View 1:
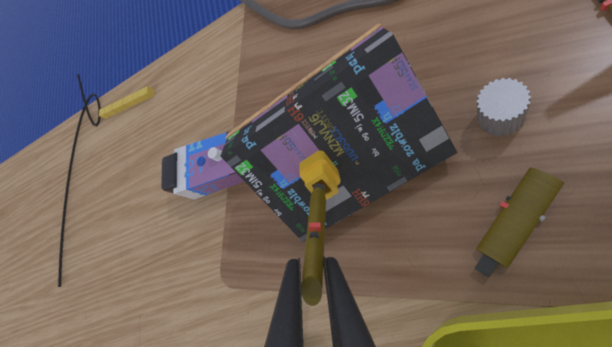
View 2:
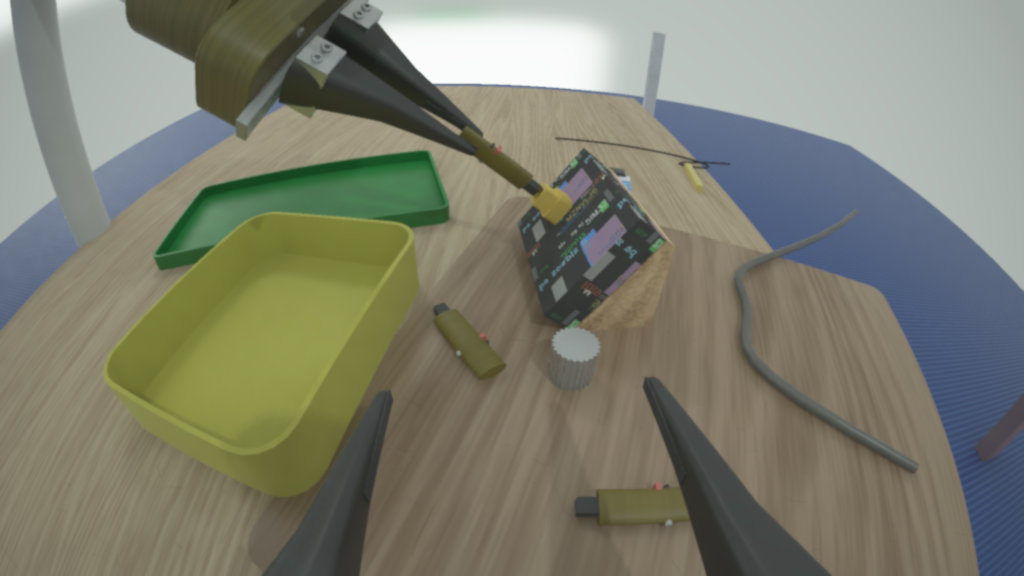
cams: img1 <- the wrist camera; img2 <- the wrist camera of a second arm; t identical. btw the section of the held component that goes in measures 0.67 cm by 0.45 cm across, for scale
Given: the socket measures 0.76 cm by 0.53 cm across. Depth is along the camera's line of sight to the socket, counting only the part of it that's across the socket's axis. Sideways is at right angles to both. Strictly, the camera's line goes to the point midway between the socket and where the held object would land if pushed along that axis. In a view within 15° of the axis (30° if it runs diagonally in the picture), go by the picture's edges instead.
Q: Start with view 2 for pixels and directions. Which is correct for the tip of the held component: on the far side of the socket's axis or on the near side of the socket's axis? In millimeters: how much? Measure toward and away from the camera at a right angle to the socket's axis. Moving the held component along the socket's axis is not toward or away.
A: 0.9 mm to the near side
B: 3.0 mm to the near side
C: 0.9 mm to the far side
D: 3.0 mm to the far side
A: C
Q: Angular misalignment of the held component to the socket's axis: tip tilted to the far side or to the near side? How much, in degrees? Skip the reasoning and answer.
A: 8 deg to the near side
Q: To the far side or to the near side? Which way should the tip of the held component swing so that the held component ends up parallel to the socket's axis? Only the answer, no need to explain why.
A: Far side
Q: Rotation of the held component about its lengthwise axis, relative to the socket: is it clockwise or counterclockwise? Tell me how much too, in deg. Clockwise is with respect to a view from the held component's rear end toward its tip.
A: 34 deg clockwise
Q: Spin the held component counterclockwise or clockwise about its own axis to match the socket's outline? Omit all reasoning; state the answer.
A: Counterclockwise
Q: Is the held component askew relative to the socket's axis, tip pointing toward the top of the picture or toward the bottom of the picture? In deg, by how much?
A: 2 deg down
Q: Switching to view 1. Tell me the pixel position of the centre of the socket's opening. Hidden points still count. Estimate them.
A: [321, 188]
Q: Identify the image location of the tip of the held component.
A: [319, 189]
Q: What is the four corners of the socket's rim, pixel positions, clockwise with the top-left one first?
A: [311, 185], [322, 179], [331, 191], [321, 197]
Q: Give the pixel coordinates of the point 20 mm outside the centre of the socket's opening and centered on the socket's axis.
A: [326, 216]
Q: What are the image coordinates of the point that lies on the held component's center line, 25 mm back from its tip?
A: [316, 230]
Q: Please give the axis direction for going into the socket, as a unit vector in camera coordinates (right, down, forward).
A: [-0.04, -0.50, 0.86]
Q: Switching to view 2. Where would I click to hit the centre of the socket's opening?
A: [537, 193]
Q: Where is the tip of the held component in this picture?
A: [537, 191]
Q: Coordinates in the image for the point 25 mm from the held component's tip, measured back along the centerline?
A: [500, 163]
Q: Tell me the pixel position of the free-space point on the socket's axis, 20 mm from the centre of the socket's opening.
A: [509, 173]
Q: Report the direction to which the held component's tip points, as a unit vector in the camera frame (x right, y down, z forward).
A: [0.78, 0.51, 0.36]
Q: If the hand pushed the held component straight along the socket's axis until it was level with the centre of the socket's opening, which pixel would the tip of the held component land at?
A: [538, 191]
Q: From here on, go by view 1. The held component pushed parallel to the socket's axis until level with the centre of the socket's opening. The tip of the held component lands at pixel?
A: [319, 189]
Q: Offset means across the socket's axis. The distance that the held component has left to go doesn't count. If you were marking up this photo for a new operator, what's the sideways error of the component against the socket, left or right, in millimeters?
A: Left, 1.3 mm
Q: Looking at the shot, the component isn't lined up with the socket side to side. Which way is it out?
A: Left
